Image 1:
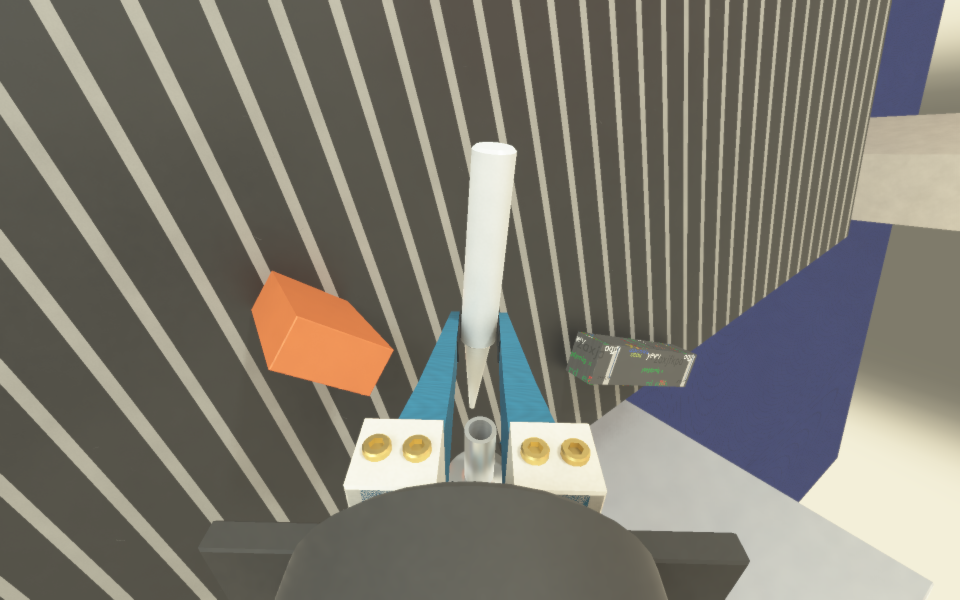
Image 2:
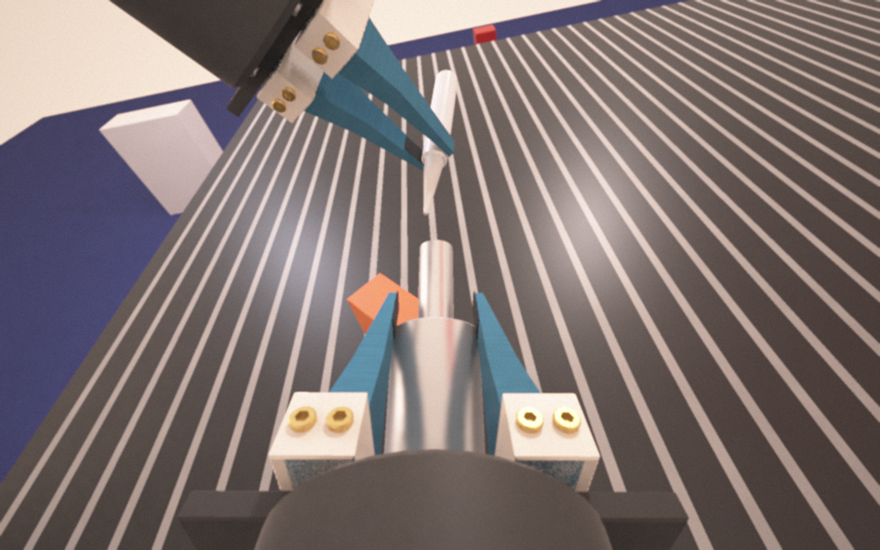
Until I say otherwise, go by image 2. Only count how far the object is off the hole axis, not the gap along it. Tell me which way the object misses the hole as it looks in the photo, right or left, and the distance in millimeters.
Left, 5 millimeters

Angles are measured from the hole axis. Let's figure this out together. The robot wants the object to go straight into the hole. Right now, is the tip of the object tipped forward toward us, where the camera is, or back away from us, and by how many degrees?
Forward toward us, 2 degrees.

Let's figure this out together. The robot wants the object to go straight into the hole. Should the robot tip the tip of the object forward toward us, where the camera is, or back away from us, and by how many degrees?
Back away from us, 2 degrees.

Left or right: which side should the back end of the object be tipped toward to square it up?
Left

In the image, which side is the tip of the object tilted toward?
Left

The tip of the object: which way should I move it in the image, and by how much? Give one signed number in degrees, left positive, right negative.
-6°
